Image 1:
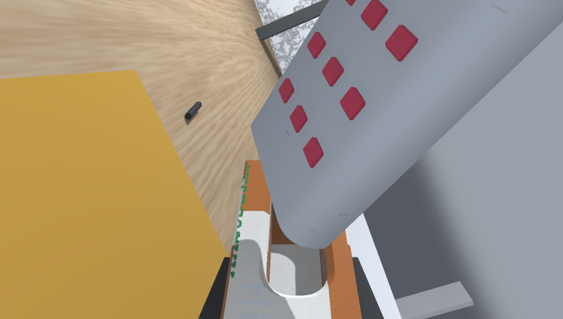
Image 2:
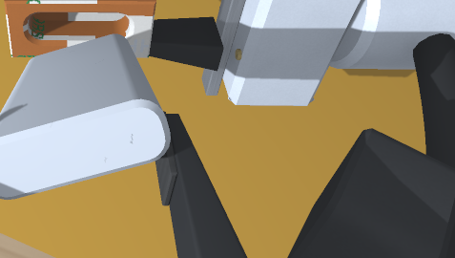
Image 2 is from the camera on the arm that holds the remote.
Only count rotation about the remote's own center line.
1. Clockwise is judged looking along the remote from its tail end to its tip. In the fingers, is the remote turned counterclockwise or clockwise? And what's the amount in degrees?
16 degrees counterclockwise
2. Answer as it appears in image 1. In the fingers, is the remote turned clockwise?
No
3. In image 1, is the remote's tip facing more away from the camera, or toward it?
Away
